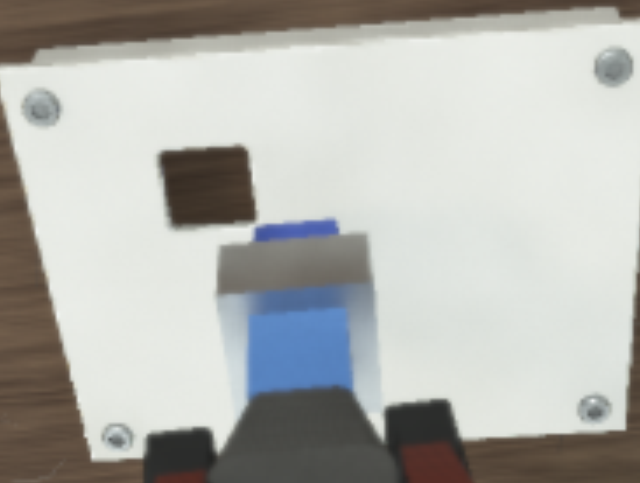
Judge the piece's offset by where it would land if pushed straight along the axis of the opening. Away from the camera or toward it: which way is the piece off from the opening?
away

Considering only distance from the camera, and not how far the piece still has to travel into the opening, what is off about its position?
It is too far from the camera

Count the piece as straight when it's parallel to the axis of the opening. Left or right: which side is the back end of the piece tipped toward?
Right

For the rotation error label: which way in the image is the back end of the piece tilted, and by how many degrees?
Right, 3°

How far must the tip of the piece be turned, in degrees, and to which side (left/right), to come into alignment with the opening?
3 degrees, right

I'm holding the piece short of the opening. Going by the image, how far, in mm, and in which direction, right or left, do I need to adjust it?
14 mm, left

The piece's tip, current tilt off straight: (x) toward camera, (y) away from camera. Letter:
x
